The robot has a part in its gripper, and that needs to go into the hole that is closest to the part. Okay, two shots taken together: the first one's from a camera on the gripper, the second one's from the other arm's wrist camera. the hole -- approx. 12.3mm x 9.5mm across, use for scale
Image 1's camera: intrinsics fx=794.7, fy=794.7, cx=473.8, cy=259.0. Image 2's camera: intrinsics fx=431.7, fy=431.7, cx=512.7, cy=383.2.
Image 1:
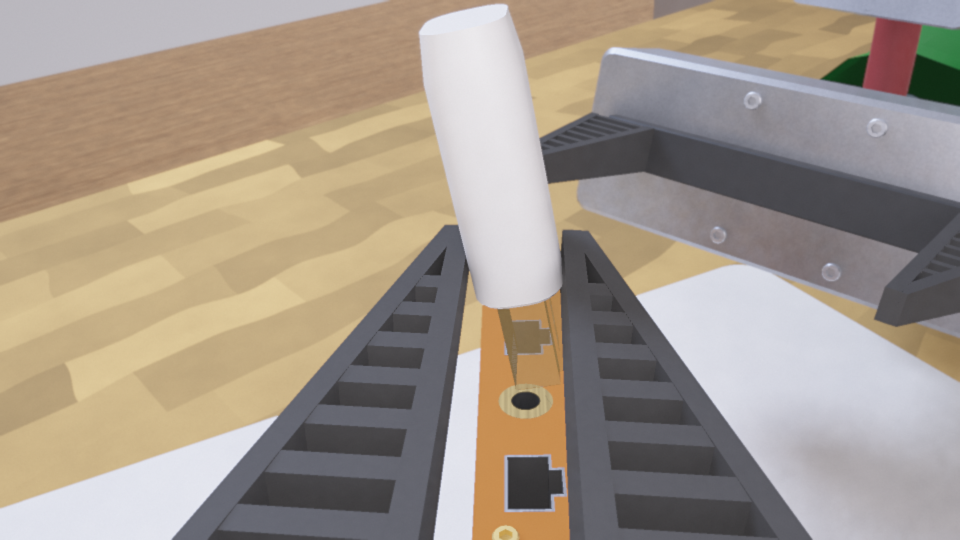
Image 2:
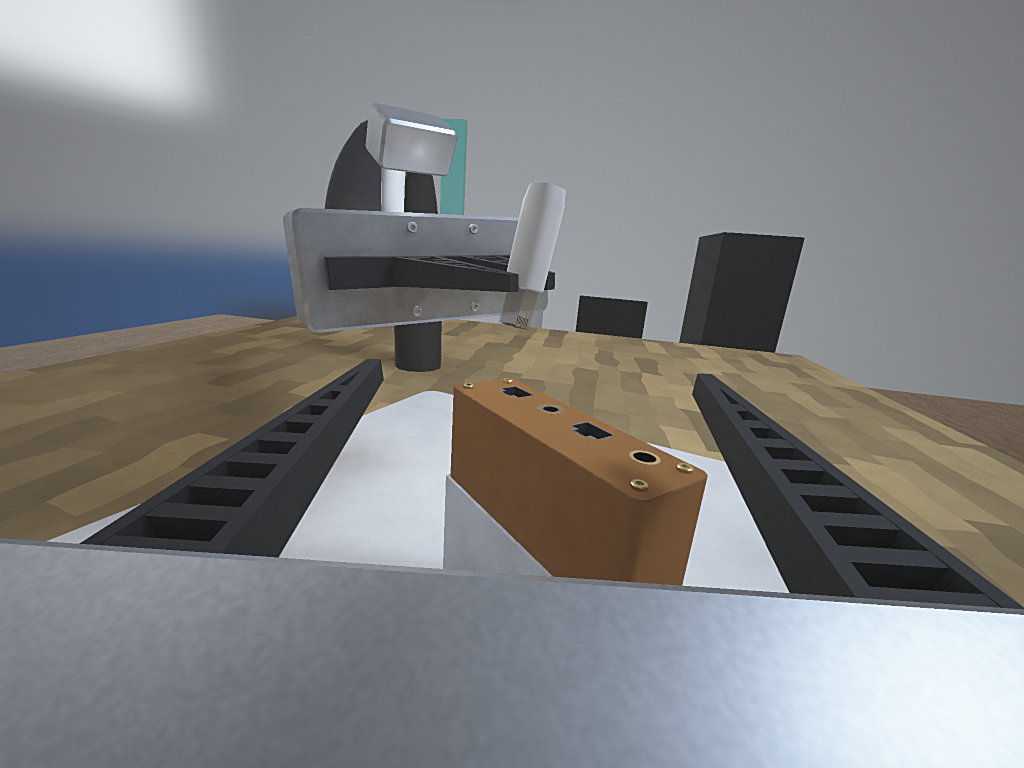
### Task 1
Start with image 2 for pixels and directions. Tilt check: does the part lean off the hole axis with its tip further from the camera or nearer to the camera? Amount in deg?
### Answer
3.5° nearer
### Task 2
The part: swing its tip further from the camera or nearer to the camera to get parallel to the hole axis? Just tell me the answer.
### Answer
Further
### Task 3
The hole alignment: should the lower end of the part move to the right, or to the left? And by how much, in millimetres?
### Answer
3 mm right
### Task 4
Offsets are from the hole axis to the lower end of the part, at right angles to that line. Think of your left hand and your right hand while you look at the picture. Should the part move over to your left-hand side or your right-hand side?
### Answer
It should move over to the right-hand side.
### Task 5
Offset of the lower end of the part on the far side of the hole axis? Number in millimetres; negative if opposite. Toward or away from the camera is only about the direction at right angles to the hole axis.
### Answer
1
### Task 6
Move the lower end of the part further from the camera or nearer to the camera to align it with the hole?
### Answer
Nearer
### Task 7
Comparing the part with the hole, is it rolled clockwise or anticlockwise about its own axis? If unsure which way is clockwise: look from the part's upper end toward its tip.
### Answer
Clockwise
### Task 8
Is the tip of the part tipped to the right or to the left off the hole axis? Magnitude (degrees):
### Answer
9.2° left
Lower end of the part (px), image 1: x=538, y=365
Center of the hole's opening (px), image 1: x=528, y=482
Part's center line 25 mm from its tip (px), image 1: x=506, y=218
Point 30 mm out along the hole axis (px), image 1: x=525, y=339
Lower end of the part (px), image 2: x=514, y=325
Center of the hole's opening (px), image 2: x=517, y=391
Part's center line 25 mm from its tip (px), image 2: x=529, y=262
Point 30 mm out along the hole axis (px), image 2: x=522, y=319
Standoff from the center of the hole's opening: 27 mm
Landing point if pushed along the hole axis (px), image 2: x=509, y=390
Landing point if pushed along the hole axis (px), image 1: x=540, y=495
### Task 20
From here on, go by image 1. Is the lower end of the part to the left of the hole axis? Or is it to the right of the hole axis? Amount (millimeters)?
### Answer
2 mm right
